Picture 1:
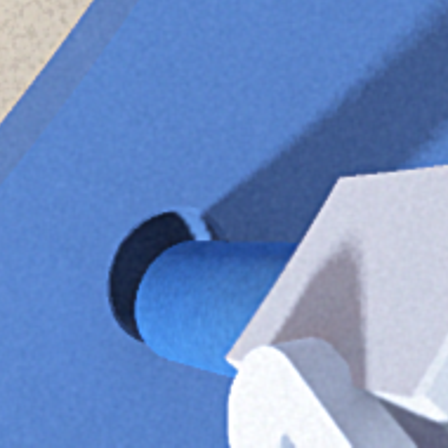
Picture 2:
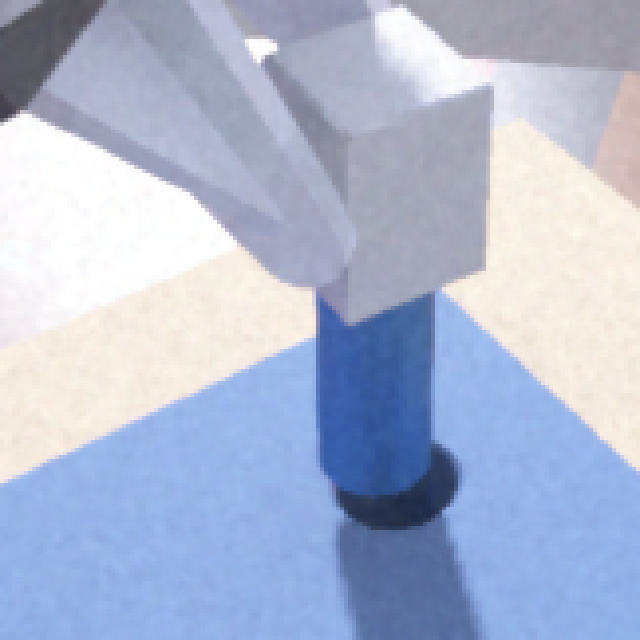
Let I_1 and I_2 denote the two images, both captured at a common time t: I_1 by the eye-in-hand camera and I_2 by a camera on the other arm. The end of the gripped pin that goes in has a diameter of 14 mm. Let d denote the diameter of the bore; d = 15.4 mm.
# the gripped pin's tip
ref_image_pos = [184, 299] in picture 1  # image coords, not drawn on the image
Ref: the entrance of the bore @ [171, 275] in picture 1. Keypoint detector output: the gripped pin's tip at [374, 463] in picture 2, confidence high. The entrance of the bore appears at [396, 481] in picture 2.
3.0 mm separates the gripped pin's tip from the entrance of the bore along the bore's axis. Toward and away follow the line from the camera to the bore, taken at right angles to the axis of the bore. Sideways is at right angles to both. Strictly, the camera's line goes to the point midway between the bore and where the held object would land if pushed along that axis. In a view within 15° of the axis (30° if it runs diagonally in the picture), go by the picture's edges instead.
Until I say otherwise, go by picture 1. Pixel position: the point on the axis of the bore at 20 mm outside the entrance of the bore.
[256, 303]
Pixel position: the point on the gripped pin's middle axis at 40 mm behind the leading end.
[389, 326]
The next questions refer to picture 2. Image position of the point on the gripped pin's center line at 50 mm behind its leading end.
[376, 141]
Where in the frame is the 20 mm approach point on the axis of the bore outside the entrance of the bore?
[381, 361]
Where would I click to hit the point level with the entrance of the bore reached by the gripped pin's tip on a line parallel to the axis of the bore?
[376, 481]
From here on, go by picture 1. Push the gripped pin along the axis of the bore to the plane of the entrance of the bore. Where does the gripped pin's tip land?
[173, 295]
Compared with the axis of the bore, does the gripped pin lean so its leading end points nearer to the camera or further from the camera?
Further
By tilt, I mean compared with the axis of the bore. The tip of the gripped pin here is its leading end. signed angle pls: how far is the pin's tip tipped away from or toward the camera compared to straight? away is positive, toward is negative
+3.1°
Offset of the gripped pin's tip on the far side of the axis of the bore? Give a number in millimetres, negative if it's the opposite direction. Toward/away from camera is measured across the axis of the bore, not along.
1
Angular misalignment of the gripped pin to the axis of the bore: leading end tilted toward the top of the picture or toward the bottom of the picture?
Down
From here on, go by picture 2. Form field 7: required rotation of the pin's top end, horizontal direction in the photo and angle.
Left, 5.6°
